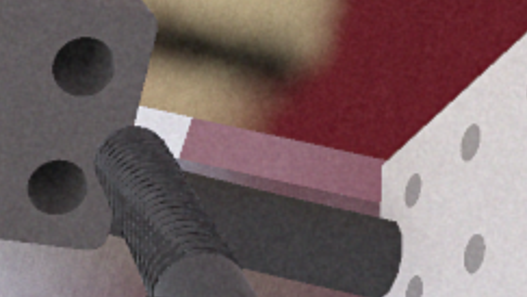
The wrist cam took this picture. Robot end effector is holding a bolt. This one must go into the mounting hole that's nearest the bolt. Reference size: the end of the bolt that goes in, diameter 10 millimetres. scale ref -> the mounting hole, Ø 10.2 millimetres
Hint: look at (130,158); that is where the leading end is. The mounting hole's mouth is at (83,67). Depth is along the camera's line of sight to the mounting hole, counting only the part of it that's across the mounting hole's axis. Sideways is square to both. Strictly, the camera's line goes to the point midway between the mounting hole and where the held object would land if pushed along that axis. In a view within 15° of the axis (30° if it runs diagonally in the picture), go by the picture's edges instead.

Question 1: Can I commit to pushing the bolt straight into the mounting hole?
Yes. It's lined up and straight, so push it straight in.
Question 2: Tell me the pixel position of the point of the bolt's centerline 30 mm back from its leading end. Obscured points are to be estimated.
(189,272)
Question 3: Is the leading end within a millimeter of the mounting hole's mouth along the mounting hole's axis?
No
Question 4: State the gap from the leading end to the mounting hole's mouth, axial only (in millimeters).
36.9 mm
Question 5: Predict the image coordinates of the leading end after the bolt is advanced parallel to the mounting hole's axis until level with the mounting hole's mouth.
(83,67)
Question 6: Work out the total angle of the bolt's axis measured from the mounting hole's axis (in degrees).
0°
